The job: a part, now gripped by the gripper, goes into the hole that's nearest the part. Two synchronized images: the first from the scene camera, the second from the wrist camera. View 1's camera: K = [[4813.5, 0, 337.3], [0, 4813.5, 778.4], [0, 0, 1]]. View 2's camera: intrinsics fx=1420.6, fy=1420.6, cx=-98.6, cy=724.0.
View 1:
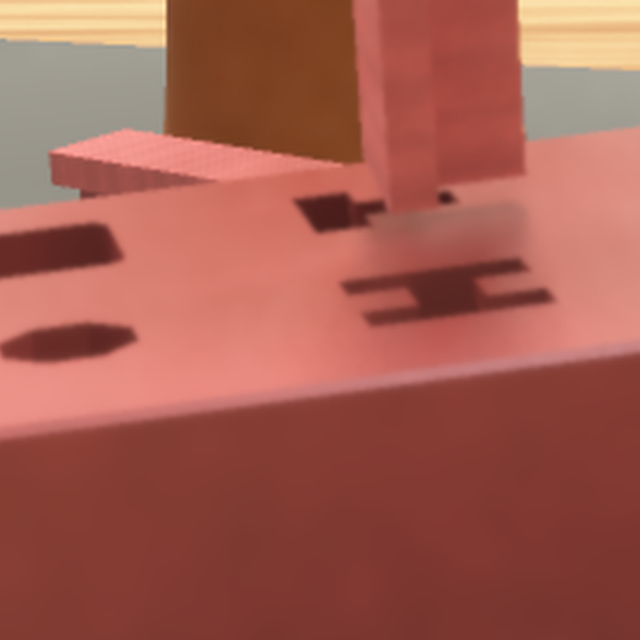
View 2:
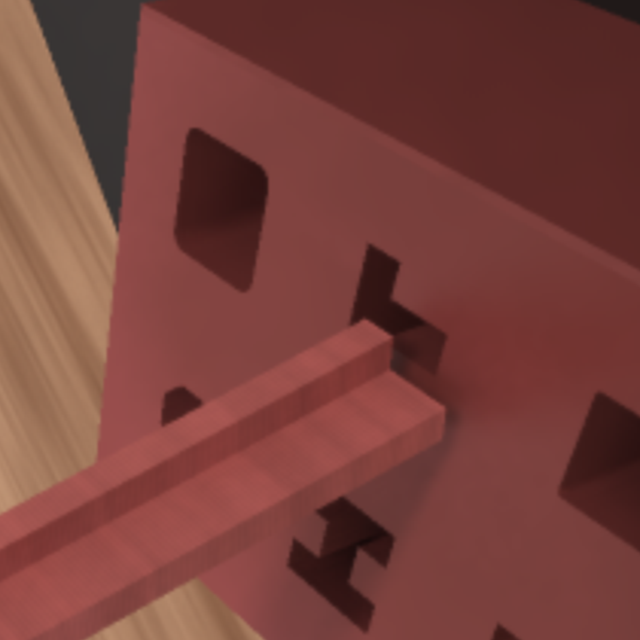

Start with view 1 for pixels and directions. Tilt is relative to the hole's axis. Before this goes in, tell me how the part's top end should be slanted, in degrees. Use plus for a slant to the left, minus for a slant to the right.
+2°
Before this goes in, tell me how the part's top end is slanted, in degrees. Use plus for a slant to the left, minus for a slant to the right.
-2°
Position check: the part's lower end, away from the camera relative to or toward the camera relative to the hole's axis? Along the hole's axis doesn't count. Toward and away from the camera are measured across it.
Toward
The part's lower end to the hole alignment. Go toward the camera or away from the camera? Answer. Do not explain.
Away
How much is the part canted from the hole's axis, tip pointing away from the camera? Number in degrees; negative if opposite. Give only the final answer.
11
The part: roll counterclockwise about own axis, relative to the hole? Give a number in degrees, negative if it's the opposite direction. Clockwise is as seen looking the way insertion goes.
0
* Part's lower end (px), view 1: (448, 175)
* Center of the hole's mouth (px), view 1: (379, 206)
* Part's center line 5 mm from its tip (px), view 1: (444, 92)
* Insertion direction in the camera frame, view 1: [0.09, 0.93, 0.35]
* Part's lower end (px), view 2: (401, 394)
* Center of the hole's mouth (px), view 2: (396, 326)
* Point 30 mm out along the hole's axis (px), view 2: (30, 453)
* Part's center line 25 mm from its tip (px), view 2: (99, 561)
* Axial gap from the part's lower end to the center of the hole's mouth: 0.19 cm
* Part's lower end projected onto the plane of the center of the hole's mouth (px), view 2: (423, 387)
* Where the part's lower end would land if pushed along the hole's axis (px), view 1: (451, 209)
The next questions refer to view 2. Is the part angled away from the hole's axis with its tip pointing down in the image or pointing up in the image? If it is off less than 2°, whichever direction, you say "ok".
Up
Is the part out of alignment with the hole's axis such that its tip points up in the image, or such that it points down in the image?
Up
